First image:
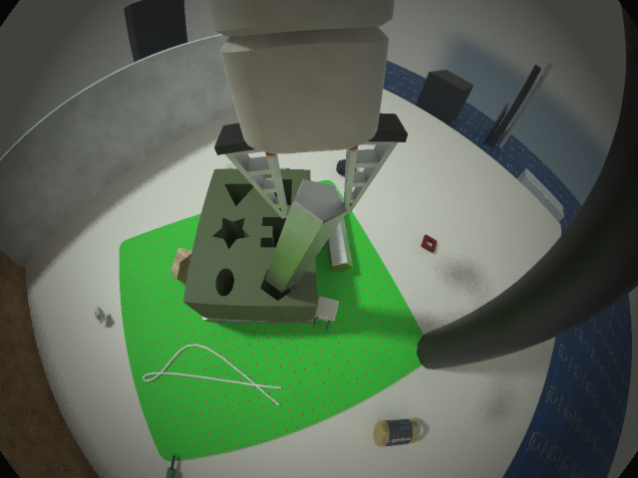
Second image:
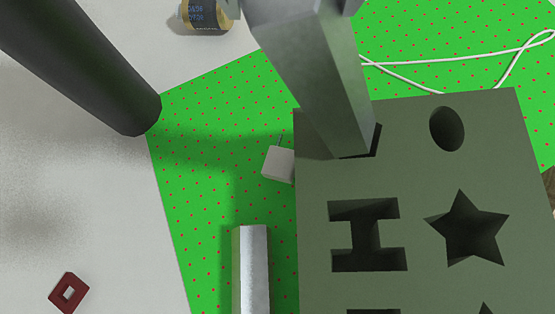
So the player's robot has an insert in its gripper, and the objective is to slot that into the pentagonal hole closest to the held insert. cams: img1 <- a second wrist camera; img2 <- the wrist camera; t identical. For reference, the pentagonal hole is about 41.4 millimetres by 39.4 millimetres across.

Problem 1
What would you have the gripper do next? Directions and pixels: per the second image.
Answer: Tilt the insert's back end 11.3° to the right, pivoting on its leading end. Shift the insert 3.6 mm to the right and 4.8 mm further from the camera. Then slide it straight in.
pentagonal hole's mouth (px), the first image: (277, 283)
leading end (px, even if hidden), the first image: (281, 276)
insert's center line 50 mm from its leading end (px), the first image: (291, 256)
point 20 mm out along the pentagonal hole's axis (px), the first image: (277, 276)
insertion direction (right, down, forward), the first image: [-0.12, 0.52, 0.85]
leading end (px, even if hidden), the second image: (349, 135)
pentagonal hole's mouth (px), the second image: (354, 135)
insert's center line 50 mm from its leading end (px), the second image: (334, 102)
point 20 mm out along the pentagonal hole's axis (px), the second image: (356, 124)
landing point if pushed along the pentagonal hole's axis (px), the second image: (349, 141)
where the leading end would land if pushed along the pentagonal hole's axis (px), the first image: (281, 279)
